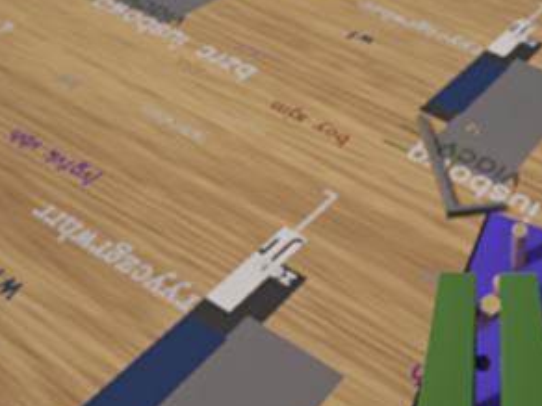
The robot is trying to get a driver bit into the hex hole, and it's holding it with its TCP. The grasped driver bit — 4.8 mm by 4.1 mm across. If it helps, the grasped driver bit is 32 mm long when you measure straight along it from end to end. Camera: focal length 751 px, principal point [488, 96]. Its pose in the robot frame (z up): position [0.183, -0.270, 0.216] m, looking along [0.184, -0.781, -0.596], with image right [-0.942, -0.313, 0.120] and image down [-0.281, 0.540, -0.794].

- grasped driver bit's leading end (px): [480, 324]
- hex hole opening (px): [482, 362]
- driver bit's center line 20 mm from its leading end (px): [486, 312]
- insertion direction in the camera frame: [0.00, 0.54, 0.84]
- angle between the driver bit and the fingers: 47.0 degrees
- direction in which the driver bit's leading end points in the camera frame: [-0.08, 0.41, 0.91]
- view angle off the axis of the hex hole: 13.3 degrees

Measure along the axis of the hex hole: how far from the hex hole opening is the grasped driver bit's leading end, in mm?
Can't tell exactly when looking along the axis: probably 15 to 39 mm. A look from the side would settle it.
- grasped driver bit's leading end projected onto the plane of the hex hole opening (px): [481, 358]
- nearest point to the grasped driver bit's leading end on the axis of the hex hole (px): [481, 329]

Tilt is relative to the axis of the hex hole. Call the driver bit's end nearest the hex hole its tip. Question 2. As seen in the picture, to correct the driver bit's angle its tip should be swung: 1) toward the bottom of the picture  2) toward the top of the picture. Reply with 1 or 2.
1

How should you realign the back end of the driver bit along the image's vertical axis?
Tilt it up

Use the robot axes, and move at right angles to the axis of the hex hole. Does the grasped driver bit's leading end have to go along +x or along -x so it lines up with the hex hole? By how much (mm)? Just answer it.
0.7 mm -x

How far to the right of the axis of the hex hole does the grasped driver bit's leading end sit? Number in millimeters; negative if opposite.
-0.3

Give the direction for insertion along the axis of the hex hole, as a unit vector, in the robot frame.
[0.00, -0.36, -0.93]

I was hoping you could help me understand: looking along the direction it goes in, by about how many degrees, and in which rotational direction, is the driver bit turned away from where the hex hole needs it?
19.6° counterclockwise

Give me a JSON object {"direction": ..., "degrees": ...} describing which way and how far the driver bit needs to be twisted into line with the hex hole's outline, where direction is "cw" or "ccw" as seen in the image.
{"direction": "cw", "degrees": 19.6}

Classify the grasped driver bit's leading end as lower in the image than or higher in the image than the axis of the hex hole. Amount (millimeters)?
1.3 mm higher

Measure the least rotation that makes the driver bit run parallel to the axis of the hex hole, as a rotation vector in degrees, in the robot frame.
[6, 7, -3]
